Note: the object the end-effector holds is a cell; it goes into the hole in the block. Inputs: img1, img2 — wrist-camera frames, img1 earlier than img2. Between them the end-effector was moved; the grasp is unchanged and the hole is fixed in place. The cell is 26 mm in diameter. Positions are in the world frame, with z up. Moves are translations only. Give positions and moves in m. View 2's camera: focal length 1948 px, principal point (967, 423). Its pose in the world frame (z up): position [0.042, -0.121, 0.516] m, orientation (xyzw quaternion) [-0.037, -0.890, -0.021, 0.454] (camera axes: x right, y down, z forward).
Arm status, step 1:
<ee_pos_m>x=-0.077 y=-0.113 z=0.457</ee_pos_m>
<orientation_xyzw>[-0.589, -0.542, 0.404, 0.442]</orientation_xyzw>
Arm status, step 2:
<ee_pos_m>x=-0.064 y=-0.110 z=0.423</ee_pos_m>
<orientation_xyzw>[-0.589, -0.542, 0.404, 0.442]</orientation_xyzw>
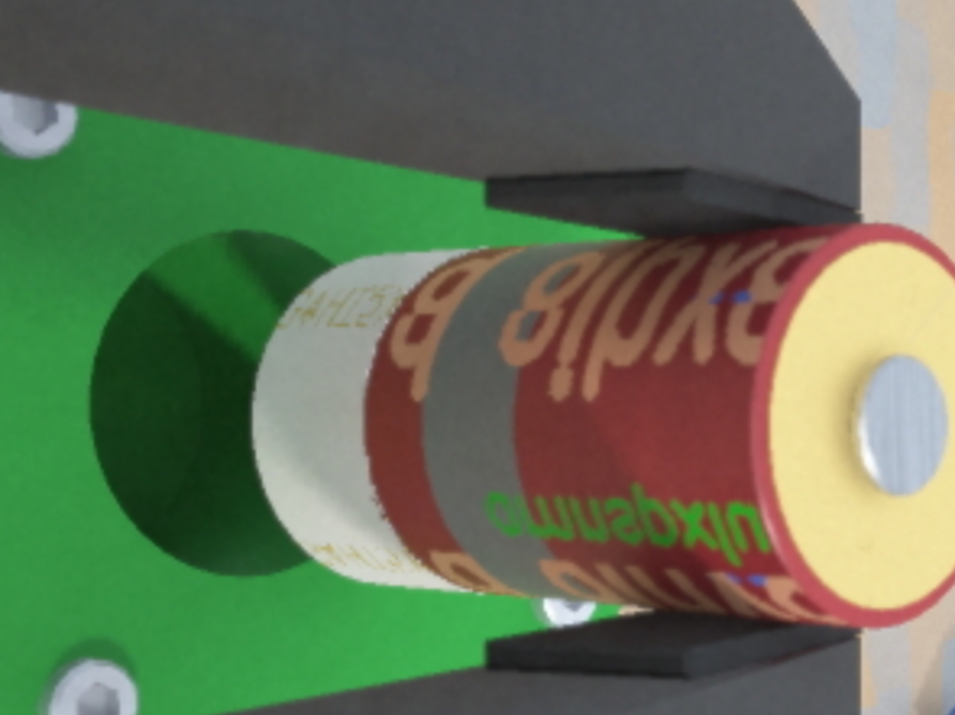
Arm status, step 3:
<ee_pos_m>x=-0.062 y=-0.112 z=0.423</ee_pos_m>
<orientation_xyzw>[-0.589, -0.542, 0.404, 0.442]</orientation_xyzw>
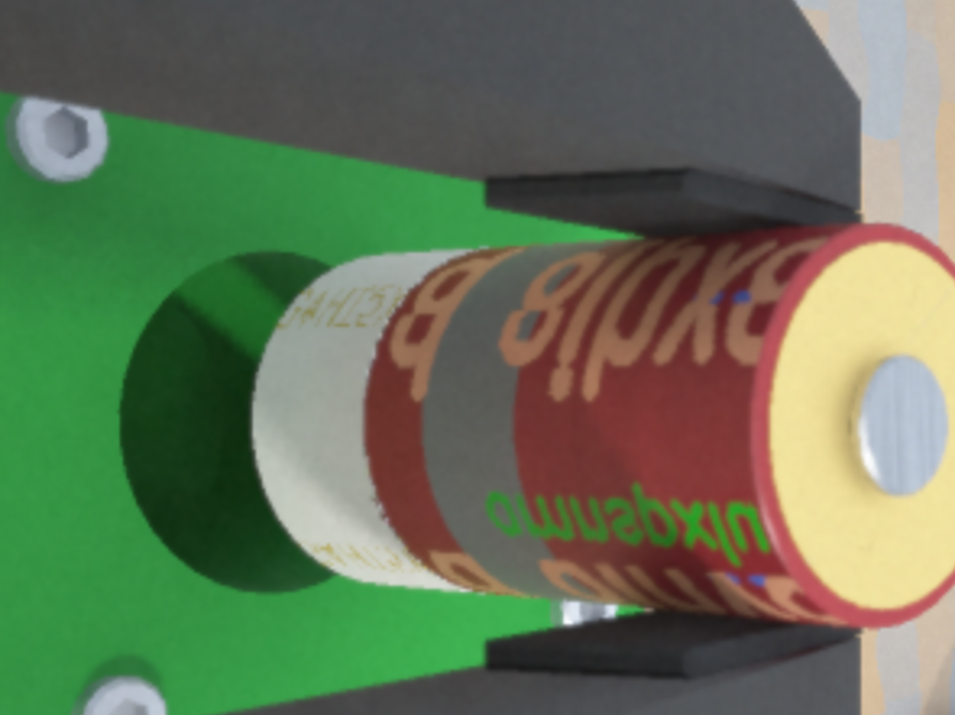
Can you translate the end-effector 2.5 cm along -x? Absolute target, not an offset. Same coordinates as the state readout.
x=-0.087 y=-0.112 z=0.423
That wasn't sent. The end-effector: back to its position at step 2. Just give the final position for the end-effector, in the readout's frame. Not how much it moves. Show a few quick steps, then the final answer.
Now at x=-0.062 y=-0.112 z=0.423
Move by x=-0.002 y=0.002 z=0.000
x: -0.062 - 0.002 = -0.064
y: -0.112 + 0.002 = -0.110
z: 0.423 + 0.000 = 0.423
So: x=-0.064 y=-0.110 z=0.423
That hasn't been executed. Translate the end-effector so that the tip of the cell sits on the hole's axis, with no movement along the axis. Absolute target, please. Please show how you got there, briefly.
Now at x=-0.062 y=-0.112 z=0.423
Move by x=0.004 y=0.000 z=0.000
x: -0.062 + 0.004 = -0.058
y: -0.112 + 0.000 = -0.112
z: 0.423 + 0.000 = 0.423
So: x=-0.058 y=-0.112 z=0.423
